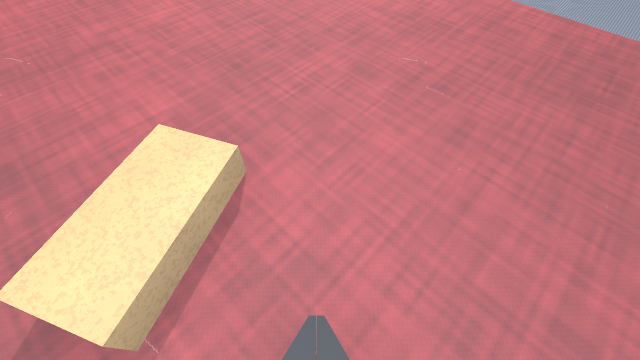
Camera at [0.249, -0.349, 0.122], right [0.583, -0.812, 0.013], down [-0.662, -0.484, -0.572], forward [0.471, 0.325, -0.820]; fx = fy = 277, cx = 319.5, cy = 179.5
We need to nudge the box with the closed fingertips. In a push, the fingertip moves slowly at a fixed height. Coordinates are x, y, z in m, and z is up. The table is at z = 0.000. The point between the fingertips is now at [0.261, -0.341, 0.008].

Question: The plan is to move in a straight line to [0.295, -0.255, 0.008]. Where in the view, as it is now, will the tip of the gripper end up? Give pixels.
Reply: [223, 159]

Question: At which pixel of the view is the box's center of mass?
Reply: [149, 219]

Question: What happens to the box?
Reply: It slides, and turns counterclockwise by about 20° (seen from above).
